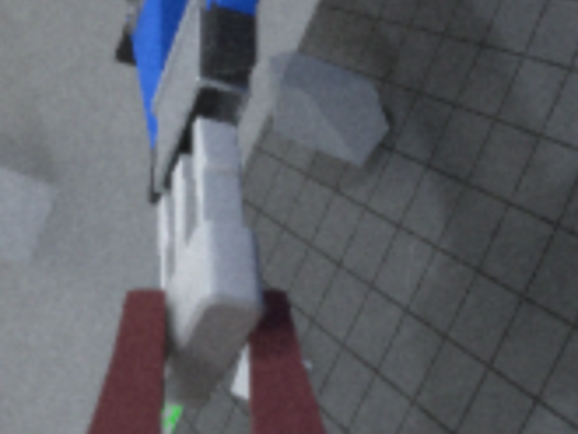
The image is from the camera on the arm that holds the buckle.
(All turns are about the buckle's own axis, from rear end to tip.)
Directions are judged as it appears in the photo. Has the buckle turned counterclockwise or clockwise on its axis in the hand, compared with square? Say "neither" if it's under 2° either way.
Clockwise
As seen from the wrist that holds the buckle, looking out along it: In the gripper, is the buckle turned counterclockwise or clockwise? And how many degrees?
Clockwise, 19°
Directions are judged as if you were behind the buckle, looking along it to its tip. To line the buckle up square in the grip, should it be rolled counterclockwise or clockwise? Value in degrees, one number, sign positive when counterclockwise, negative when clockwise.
19
